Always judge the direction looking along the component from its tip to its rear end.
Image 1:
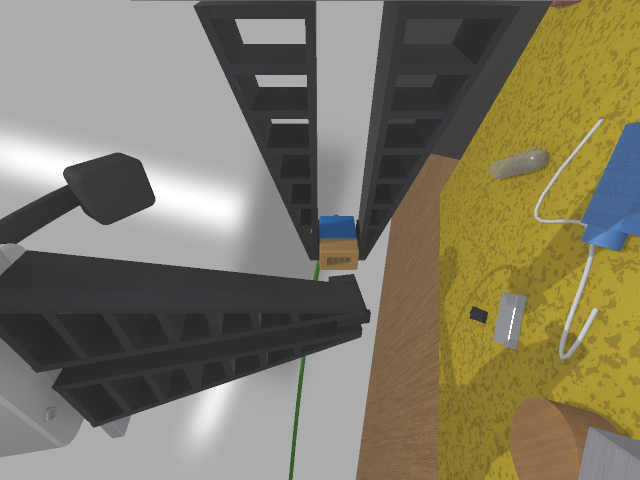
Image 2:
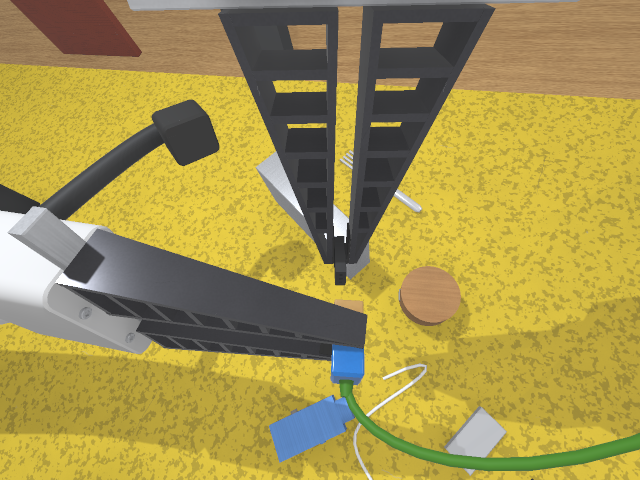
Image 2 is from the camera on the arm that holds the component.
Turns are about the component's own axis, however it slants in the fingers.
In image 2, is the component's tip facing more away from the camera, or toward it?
Toward

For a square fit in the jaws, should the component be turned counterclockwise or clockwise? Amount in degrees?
0.0 deg
